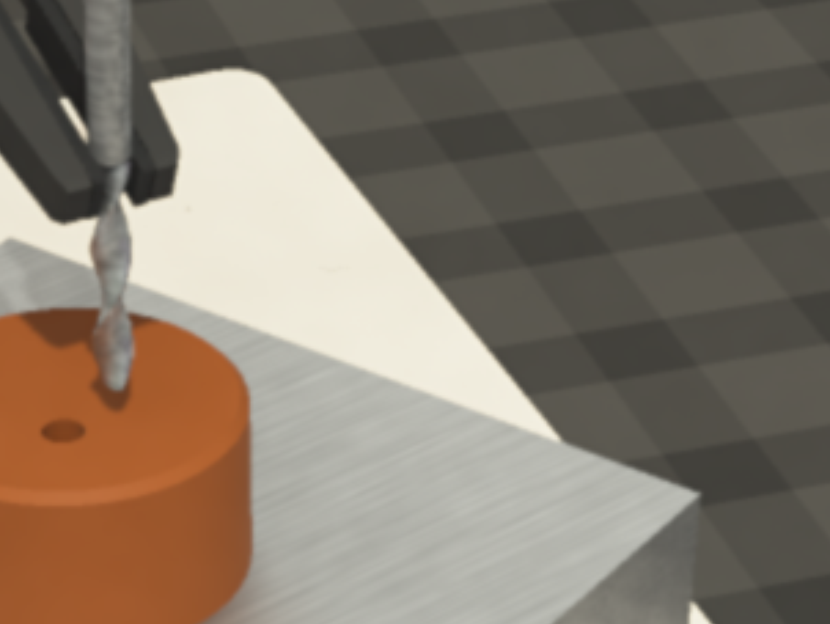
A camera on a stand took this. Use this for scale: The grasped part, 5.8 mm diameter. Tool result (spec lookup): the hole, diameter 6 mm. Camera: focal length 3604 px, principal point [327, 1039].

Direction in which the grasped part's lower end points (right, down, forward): [-0.03, 0.76, 0.65]
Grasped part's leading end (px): [112, 380]
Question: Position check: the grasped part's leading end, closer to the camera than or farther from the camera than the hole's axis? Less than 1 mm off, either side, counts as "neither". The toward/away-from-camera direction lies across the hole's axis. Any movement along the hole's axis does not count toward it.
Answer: Farther
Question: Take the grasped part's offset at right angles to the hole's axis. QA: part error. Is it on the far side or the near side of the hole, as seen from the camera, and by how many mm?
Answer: Far side, 3 mm
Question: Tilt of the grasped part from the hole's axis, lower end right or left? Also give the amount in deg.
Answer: Left, 1 degree
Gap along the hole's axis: 6 mm
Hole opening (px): [63, 431]
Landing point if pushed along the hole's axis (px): [114, 417]
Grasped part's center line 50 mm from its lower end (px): [107, 34]
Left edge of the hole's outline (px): [41, 432]
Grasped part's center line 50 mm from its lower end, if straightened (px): [98, 39]
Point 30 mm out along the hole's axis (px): [52, 234]
